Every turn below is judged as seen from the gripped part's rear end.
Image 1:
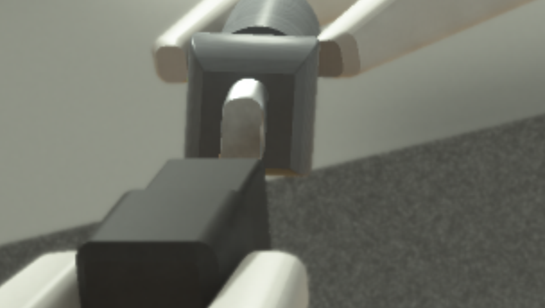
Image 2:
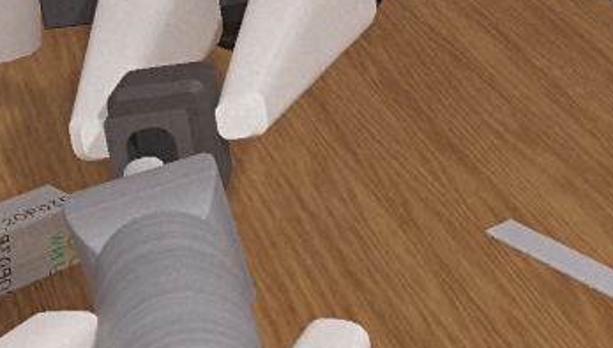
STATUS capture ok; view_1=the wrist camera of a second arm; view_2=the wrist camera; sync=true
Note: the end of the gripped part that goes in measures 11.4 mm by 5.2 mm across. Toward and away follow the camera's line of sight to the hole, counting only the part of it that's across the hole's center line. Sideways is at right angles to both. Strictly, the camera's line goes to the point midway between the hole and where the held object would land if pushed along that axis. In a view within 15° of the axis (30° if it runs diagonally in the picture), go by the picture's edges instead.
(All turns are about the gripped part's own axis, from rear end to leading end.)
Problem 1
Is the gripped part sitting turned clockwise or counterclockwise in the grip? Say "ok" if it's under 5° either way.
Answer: counterclockwise
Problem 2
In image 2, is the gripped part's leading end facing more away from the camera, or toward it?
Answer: away
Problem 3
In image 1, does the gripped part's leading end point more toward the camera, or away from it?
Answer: toward
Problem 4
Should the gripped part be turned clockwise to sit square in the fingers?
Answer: yes
